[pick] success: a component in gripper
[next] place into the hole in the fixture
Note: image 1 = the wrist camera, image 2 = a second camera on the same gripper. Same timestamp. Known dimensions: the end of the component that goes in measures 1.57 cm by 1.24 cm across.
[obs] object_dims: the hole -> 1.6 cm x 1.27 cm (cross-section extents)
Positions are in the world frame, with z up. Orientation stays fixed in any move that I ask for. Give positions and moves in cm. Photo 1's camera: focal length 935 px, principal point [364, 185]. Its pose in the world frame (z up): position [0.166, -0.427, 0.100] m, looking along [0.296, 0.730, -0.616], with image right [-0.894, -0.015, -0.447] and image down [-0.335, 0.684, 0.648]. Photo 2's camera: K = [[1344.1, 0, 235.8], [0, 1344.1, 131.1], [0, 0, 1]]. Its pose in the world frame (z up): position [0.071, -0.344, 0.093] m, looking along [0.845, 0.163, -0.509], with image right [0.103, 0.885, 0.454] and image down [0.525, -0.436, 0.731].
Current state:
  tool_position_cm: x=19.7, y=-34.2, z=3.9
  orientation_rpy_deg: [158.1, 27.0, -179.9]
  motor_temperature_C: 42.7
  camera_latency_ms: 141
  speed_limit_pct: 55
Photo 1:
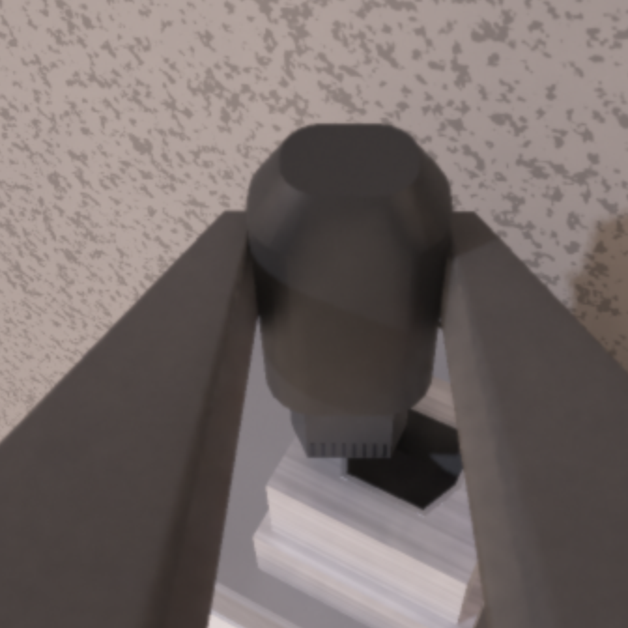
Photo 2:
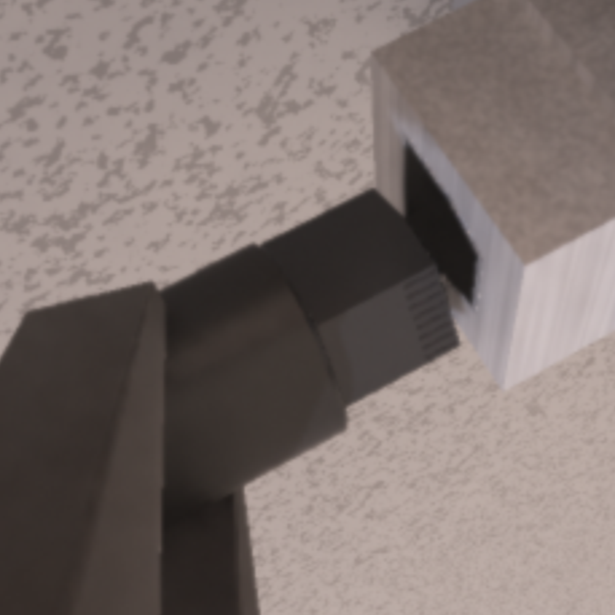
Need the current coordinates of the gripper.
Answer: x=19.7, y=-34.2, z=3.9
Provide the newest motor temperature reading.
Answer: 42.7 C
